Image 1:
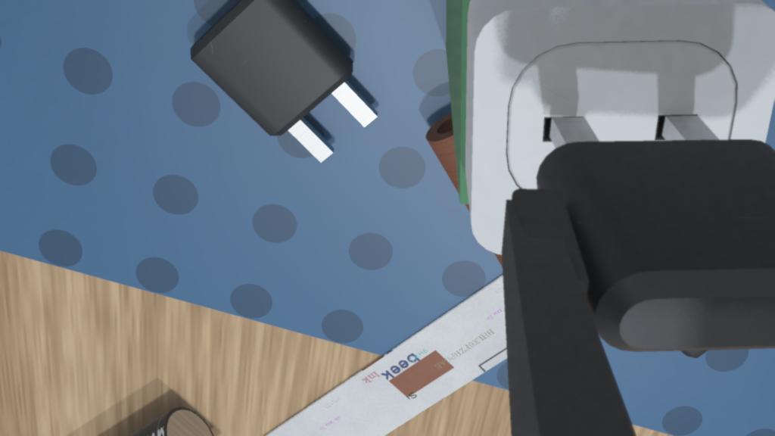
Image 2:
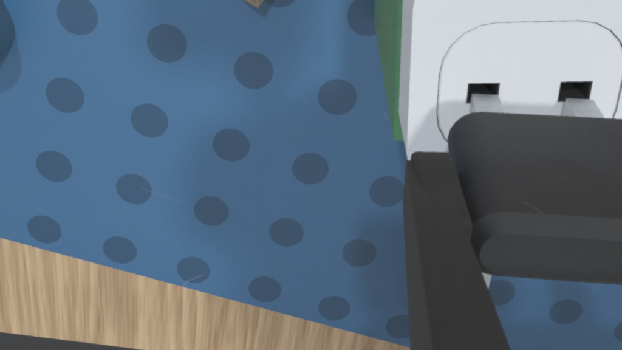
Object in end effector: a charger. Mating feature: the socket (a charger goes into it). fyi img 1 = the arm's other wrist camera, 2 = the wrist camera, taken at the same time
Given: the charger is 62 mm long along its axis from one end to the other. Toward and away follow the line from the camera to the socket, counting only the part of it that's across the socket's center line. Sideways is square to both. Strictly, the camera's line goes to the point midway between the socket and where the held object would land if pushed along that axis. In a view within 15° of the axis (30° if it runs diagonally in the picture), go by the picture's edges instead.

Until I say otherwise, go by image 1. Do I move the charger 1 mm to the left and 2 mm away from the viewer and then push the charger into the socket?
No. Swing the charger's tail end 4 degrees to the left and 2 degrees toward the viewer, pivoting on its leading end. Turn it 2 degrees anticlockwise, as seen from its tail end. Then make that move, and push it straight in.

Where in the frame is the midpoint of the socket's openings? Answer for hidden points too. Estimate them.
x=619, y=128

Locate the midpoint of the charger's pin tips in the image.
x=622, y=125

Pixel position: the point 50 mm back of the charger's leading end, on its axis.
x=723, y=269

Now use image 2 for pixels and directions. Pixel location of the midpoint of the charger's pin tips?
x=530, y=103

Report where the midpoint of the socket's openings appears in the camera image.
x=528, y=92

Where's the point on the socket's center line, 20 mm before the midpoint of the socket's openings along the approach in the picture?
x=551, y=129

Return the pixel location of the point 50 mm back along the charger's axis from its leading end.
x=578, y=218

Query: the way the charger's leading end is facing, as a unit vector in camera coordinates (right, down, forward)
[0.11, -0.50, 0.86]

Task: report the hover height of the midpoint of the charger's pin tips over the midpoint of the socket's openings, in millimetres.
2 mm

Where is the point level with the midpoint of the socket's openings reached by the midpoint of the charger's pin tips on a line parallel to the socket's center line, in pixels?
x=527, y=99

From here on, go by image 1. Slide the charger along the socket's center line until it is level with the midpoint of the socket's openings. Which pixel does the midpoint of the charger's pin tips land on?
x=620, y=120
